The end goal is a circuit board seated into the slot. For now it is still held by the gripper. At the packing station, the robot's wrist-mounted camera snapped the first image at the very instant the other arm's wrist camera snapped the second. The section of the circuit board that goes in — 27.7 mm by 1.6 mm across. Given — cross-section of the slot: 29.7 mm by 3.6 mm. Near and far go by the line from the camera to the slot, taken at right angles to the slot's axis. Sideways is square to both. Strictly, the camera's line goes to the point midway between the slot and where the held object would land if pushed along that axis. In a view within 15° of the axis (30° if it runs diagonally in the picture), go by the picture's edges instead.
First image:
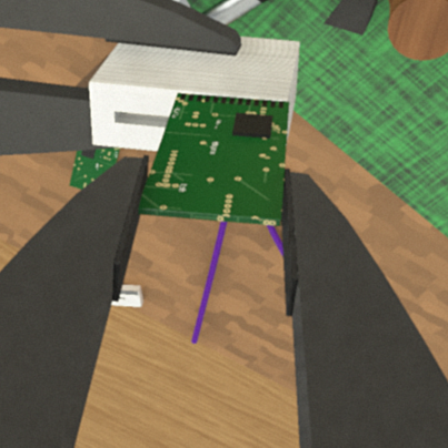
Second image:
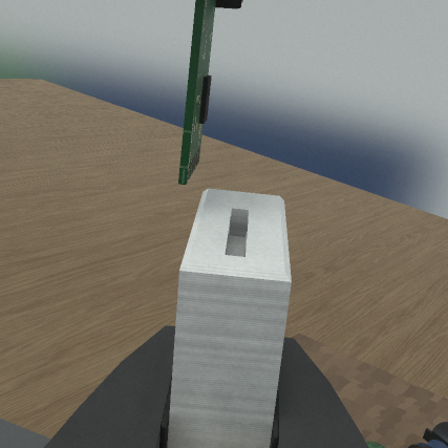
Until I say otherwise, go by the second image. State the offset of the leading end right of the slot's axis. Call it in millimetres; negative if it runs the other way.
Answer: -11

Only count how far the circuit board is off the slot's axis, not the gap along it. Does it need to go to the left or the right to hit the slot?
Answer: right

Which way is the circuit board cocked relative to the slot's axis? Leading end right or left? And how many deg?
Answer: 2 degrees left

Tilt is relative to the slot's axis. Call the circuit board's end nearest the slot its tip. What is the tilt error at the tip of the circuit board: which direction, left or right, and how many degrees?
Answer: Left, 2°

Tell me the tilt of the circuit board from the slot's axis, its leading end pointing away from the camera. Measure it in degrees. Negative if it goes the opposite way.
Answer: -3

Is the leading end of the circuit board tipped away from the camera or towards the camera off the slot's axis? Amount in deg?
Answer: 3 degrees towards

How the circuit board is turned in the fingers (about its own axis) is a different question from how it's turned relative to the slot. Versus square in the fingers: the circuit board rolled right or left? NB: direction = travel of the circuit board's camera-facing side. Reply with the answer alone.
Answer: right

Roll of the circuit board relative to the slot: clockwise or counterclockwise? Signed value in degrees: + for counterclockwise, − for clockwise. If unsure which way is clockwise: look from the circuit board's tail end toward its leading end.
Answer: -1

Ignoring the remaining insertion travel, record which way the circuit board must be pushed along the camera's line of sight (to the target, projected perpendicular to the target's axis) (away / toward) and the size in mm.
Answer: Toward, 18 mm

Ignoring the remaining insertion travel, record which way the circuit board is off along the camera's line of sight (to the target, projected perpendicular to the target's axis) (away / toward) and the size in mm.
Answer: Away, 18 mm
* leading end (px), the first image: (233, 99)
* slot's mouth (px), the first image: (169, 122)
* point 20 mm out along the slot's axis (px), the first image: (151, 160)
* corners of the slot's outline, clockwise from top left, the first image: (113, 110), (226, 121), (225, 133), (114, 123)
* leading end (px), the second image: (189, 172)
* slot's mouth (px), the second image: (238, 230)
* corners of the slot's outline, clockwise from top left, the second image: (231, 208), (248, 209), (245, 257), (224, 254)
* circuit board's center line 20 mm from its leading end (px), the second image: (199, 72)
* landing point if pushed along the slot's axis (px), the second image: (187, 200)
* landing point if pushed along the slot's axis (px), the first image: (236, 89)

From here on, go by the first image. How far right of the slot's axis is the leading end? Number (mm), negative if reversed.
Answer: 13

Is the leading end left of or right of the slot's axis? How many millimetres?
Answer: 13 mm right

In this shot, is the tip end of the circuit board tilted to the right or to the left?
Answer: It's tilted to the left.

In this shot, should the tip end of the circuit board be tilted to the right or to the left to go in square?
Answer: It should be tilted to the right.

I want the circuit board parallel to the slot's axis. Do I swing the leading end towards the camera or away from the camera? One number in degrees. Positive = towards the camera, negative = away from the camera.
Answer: 0
